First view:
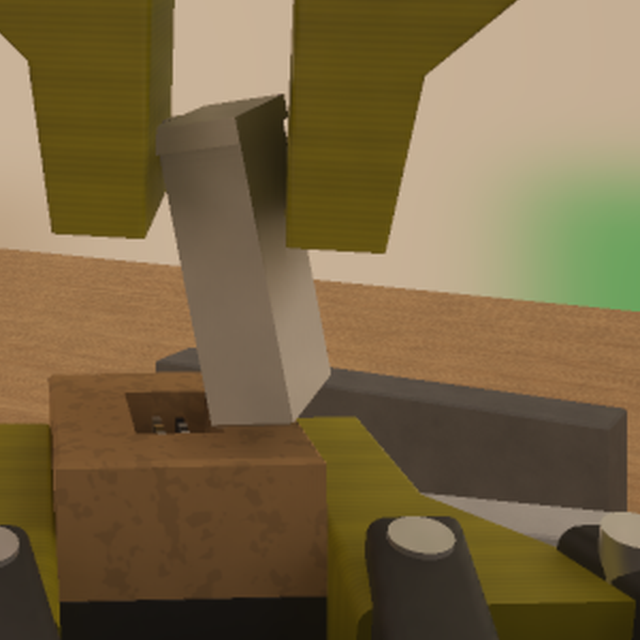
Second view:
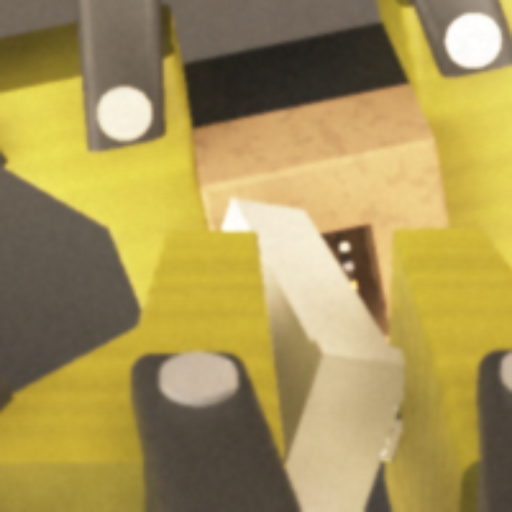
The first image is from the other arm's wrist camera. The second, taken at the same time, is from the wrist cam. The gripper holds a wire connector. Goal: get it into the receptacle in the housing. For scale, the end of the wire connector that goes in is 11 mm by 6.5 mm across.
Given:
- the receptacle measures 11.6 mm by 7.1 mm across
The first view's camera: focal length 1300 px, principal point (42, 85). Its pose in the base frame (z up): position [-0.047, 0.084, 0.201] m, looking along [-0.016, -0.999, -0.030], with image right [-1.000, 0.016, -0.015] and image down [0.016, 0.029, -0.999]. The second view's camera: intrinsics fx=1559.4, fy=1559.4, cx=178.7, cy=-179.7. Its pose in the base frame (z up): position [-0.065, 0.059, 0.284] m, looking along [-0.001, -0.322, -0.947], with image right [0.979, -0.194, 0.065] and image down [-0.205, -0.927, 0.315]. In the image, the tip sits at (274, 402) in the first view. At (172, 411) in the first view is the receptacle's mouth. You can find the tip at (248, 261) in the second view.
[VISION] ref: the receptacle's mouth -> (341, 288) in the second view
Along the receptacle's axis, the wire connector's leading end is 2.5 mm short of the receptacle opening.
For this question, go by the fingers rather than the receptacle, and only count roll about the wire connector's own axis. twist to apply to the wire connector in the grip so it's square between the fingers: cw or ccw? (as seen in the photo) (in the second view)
ccw
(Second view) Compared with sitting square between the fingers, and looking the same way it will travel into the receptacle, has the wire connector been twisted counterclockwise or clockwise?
clockwise
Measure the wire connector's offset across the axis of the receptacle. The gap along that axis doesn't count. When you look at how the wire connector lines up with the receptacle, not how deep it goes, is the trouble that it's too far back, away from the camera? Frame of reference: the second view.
No
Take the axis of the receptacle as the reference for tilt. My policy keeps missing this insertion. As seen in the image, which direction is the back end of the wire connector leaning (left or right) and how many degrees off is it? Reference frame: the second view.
Right, 10 degrees
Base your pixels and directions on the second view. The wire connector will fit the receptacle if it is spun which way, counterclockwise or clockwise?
counterclockwise
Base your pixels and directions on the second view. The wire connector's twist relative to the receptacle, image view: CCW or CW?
CW
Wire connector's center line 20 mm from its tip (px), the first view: (226, 155)
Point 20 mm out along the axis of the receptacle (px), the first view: (169, 174)
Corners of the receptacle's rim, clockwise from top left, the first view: (124, 392), (204, 390), (224, 432), (136, 434)
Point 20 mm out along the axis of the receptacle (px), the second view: (385, 444)
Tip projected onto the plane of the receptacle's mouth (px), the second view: (245, 245)
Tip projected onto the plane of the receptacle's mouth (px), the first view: (274, 433)
